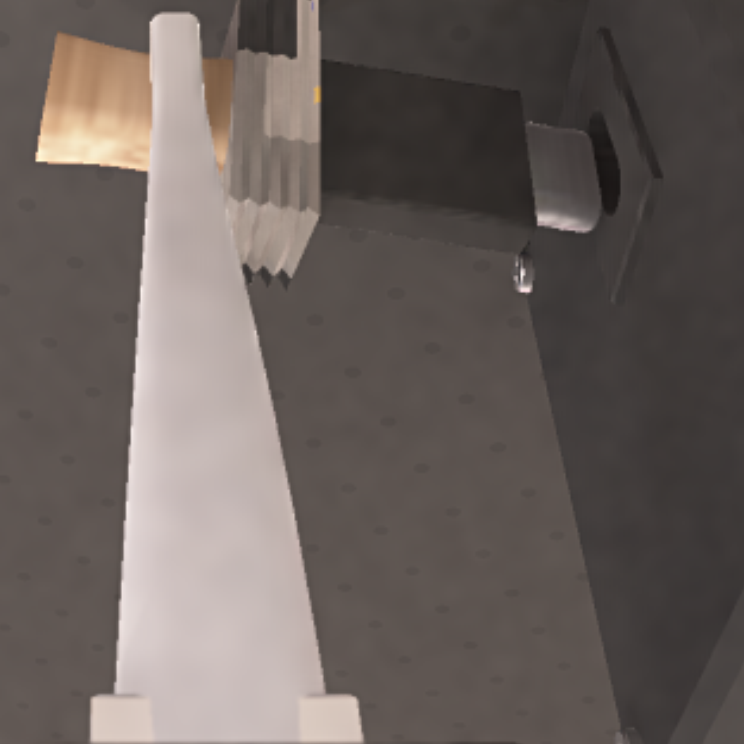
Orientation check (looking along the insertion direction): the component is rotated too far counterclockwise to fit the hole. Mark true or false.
False
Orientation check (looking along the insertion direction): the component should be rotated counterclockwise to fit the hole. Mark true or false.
True
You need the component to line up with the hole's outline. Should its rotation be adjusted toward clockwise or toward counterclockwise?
It should be adjusted toward counterclockwise.
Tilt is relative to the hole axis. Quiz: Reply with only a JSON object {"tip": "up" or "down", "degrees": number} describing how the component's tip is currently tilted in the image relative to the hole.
{"tip": "down", "degrees": 6}
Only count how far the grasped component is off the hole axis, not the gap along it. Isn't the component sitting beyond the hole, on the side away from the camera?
Yes
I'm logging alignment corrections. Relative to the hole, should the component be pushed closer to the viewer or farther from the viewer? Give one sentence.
It should be pushed closer to the viewer.
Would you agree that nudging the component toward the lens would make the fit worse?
No
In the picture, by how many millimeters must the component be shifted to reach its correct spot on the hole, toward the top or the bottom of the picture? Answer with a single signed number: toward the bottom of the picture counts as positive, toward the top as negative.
-2.8 mm
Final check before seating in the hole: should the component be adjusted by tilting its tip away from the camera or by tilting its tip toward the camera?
It should be adjusted by tilting its tip 6° toward the camera.
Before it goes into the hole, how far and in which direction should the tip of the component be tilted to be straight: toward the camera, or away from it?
6° toward the camera
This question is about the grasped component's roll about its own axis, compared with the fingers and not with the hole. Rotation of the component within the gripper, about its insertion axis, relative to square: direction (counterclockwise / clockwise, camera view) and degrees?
clockwise, 13°
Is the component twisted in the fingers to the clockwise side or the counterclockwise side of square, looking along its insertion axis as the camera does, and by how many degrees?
the clockwise side, 13 degrees
